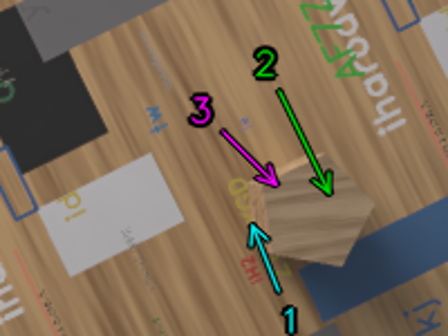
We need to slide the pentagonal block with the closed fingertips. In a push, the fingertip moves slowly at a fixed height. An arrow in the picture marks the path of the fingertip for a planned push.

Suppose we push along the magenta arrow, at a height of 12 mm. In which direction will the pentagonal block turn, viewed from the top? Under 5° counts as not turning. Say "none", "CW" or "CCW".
none
